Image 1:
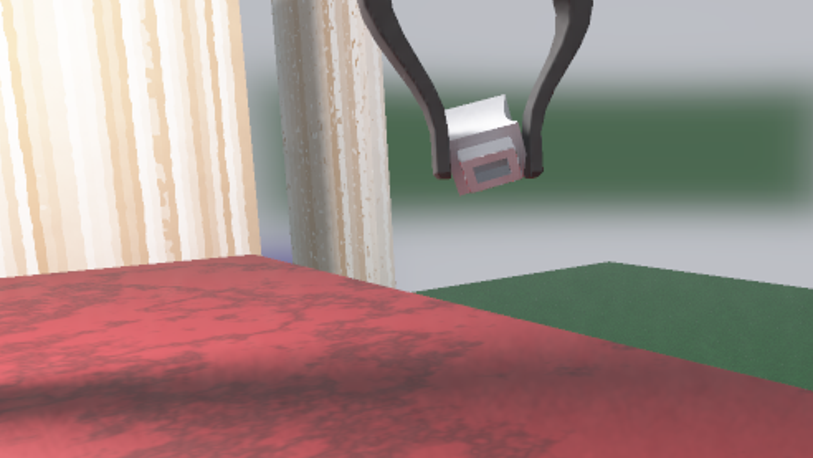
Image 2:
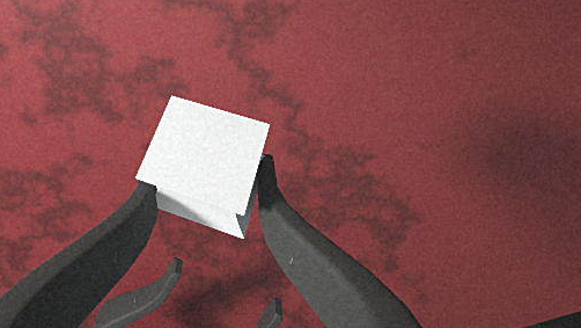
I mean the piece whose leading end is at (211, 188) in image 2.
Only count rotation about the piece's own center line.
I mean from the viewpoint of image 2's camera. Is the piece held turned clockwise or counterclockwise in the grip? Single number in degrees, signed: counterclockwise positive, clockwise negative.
-19

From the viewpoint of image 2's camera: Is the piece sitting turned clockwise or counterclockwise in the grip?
clockwise

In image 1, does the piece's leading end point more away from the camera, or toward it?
toward

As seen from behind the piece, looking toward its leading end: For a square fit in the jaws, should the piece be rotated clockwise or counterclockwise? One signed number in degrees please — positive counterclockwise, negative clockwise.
19
